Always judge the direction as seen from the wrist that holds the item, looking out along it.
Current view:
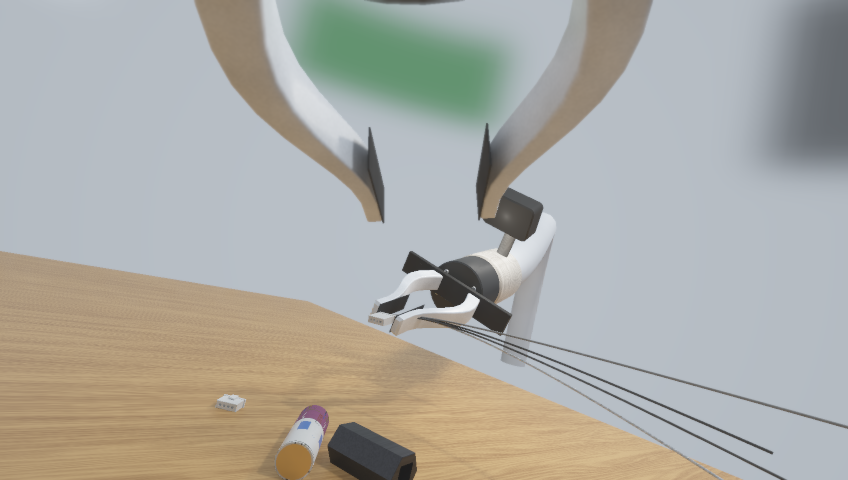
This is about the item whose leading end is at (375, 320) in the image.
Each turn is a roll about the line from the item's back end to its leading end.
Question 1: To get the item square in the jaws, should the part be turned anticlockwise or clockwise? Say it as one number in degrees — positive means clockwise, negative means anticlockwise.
-22
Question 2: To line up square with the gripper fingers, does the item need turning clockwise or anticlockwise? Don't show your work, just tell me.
Anticlockwise
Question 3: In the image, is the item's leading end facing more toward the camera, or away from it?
Toward
